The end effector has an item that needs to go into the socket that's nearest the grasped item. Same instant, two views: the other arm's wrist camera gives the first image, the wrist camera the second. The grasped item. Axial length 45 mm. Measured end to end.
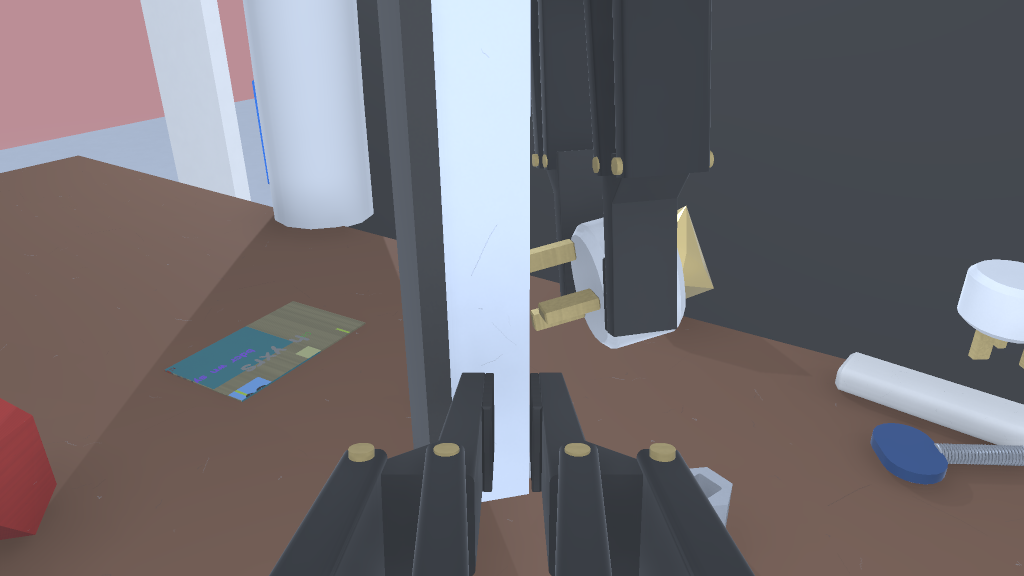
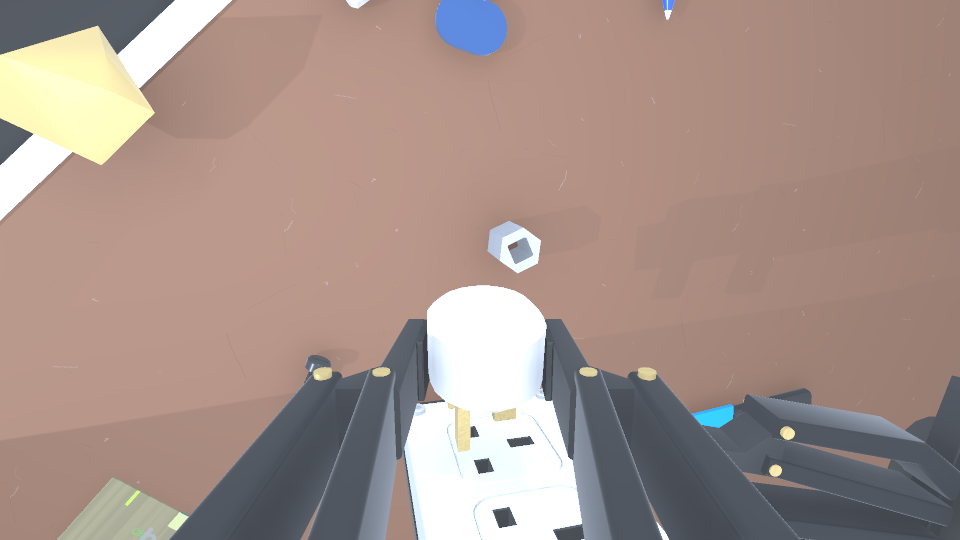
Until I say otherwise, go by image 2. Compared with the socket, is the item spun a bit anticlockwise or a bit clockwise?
clockwise
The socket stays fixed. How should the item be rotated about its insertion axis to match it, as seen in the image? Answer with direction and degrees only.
counterclockwise 2 degrees
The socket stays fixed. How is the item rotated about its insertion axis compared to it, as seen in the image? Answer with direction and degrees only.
clockwise 2 degrees
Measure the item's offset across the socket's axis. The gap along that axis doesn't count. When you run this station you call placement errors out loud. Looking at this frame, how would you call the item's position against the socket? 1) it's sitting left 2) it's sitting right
1
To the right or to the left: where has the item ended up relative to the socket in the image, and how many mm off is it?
To the left, 6.6 mm
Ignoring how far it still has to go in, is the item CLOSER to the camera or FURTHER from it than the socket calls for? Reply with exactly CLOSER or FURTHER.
CLOSER
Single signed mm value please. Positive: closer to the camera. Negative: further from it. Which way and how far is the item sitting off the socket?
5.1
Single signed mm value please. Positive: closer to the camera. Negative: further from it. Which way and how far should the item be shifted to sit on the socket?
-5.1
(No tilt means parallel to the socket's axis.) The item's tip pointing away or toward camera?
away
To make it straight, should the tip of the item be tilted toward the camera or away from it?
The tip should be tilted 10° toward the camera.
